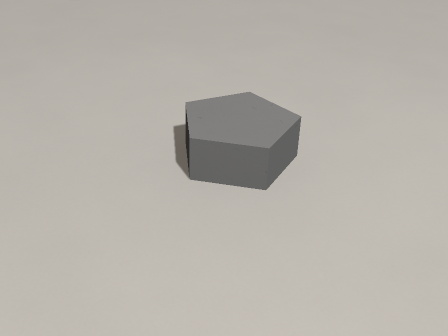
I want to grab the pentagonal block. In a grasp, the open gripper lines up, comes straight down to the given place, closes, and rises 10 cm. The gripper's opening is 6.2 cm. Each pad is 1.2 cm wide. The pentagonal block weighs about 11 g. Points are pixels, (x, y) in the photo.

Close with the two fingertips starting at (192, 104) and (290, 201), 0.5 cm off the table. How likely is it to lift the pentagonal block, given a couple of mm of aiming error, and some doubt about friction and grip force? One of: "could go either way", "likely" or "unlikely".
likely
